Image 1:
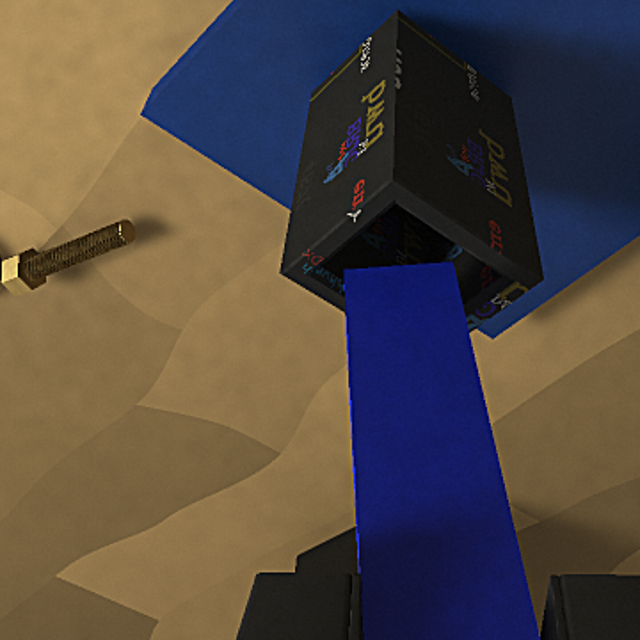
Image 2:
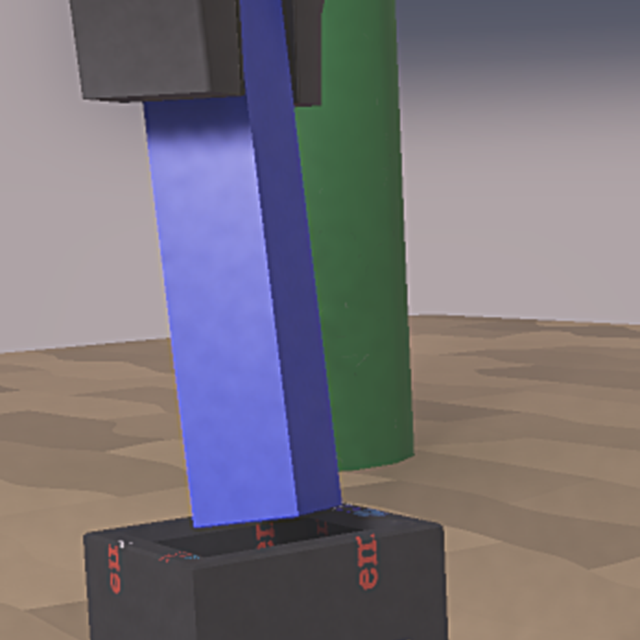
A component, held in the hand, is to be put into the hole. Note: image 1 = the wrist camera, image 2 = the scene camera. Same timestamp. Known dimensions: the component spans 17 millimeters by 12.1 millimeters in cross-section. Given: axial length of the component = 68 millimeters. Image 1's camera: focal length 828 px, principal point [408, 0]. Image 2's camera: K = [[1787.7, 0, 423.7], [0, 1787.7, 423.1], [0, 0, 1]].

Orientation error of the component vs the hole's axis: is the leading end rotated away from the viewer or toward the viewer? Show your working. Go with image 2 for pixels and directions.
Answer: If it were straight, the component would be seen about 80° from end-on
It's seen about 88° from end-on
Its tail end leans 88 - 80 = 8° away from the viewer, so its leading end points toward the viewer
Answer: toward

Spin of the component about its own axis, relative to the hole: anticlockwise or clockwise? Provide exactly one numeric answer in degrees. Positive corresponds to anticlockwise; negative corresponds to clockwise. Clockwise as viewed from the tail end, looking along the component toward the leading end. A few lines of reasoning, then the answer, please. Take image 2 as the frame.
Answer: Across its leading end, its midline runs from [221, 522] to [321, 510]
Matched to the hole, that would run from [245, 518] to [297, 514]
So it's rolled about 42° anticlockwise
Answer: 42

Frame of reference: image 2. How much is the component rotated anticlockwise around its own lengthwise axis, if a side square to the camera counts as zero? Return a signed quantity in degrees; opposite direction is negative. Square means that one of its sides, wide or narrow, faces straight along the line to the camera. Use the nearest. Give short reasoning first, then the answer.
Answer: Across its leading end, its midline runs from [221, 522] to [321, 510]
Square to the camera, that would run from [217, 523] to [323, 509]
So it's rolled about 19° clockwise
Answer: -19

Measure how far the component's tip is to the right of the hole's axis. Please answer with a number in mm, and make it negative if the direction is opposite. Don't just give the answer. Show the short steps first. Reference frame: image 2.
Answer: Leading end at [270, 516], hole at [261, 527]
Gap along the axis ≈ 1.7 mm
Pushed straight in, it lands at [271, 531]
Its miss has a component of 10.1 px to the right
Scale that way ≈ 8.78 px/mm
Offset = 10.1 / 8.78 = 1.2 mm
Answer: 1.2

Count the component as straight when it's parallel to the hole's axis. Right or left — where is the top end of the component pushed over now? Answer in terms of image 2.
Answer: It is pushed over to the left.

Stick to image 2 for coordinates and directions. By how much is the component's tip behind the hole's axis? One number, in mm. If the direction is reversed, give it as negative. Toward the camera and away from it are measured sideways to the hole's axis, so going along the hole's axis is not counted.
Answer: -2.6
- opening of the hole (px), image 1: [412, 278]
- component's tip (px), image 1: [398, 295]
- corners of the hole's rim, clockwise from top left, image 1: [319, 273], [395, 210], [503, 282], [426, 339]
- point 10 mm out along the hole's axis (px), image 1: [412, 331]
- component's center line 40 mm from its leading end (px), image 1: [432, 546]
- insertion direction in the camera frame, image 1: [0.00, -0.49, 0.87]
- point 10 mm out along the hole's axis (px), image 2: [256, 441]
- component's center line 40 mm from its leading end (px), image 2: [228, 167]
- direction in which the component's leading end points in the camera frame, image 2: [0.12, 0.99, 0.00]
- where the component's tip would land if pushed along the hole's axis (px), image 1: [398, 286]
